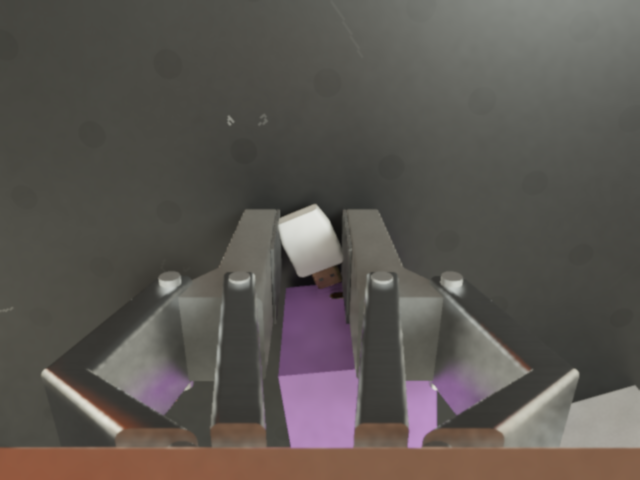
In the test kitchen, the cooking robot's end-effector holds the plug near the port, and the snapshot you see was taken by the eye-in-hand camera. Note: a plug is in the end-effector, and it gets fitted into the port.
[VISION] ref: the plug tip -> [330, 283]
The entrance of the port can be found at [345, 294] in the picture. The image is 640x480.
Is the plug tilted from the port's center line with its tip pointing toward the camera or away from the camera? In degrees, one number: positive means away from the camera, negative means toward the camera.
1.2
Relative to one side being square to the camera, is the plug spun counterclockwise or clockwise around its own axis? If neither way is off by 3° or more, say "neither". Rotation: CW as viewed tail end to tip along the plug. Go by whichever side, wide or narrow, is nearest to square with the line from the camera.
clockwise
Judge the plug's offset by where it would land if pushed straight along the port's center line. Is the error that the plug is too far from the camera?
Yes
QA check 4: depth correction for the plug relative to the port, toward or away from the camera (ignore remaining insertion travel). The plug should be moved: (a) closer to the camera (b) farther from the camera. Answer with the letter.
a
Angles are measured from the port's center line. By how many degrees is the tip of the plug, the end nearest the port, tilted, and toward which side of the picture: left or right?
17.1° to the right
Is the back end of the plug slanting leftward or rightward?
It slants leftward.
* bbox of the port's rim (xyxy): [330, 290, 360, 298]
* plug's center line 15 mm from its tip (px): [311, 244]
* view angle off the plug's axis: 60.4°
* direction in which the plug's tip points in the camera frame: [0.40, 0.81, 0.43]
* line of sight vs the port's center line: 58.5°
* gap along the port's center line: 2 mm
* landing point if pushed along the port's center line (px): [331, 290]
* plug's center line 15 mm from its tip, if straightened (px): [325, 240]
